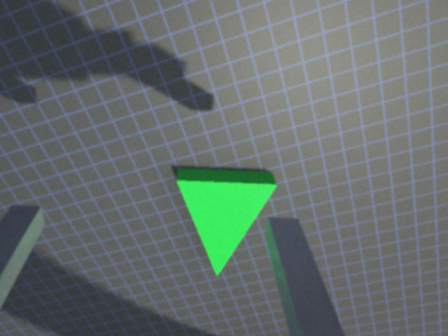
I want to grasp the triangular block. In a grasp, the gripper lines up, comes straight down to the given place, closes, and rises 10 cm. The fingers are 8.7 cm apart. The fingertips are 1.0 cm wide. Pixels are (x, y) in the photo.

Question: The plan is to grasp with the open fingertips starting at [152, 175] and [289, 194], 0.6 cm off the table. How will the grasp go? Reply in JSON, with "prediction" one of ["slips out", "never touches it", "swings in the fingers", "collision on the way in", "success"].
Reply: {"prediction": "success"}
